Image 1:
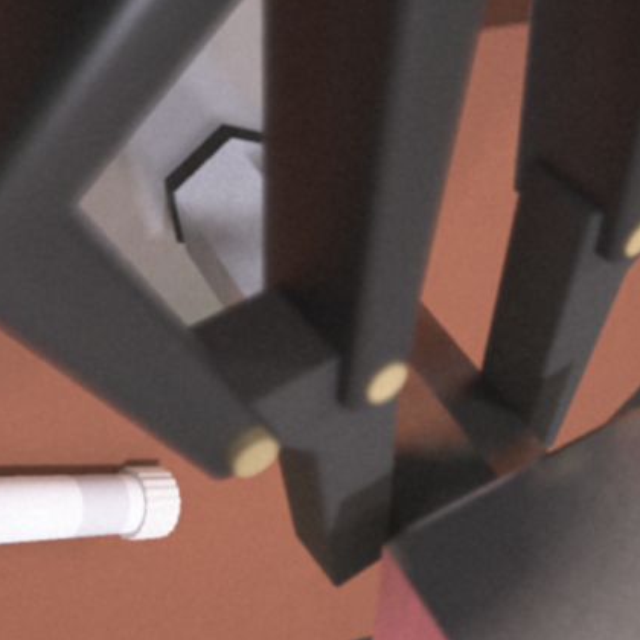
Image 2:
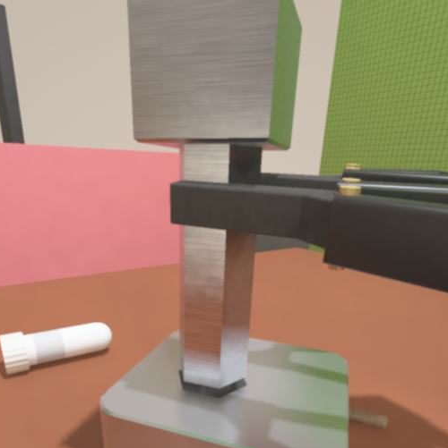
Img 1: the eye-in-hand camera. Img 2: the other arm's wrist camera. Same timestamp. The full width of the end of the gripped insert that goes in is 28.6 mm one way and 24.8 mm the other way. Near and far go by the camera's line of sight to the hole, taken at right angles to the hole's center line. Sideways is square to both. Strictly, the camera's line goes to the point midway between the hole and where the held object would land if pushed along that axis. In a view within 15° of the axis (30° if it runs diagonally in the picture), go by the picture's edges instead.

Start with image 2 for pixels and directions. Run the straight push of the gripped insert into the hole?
Yes. It's lined up and straight, so push it straight in.
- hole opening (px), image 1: (231, 190)
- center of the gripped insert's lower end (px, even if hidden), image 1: (237, 199)
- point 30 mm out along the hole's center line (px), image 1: (305, 288)
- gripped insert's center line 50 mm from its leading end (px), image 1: (371, 378)
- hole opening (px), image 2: (211, 377)
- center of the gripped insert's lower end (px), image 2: (212, 371)
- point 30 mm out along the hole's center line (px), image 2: (214, 309)
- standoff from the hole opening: 3 mm
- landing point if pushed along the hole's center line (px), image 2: (211, 377)
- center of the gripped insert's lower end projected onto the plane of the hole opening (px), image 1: (231, 191)
